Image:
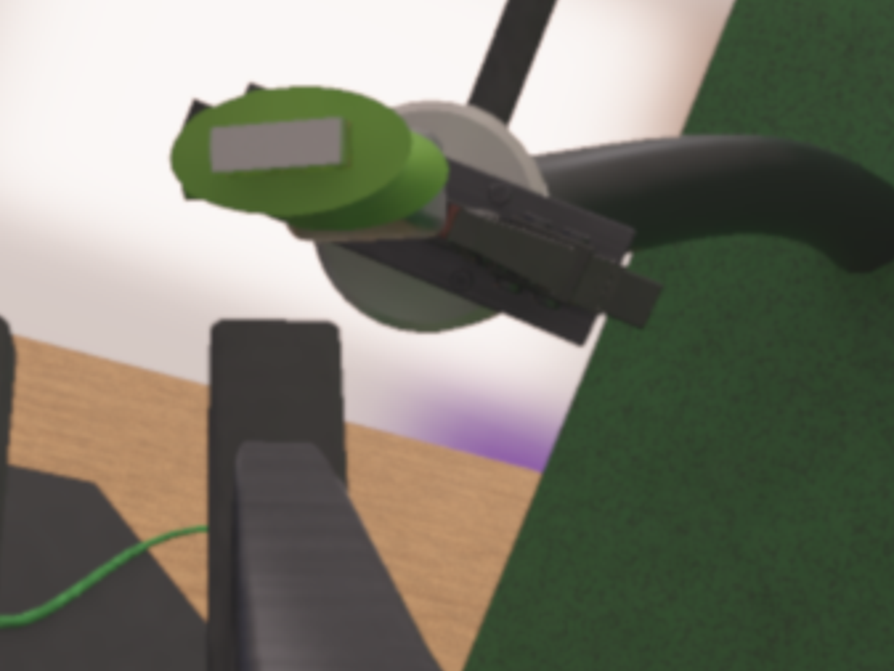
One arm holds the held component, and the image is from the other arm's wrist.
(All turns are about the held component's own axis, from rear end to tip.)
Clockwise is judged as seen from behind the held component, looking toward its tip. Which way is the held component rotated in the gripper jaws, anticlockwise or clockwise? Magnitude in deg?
25 degrees clockwise

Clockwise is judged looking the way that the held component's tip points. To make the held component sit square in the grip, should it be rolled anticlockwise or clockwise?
Anticlockwise
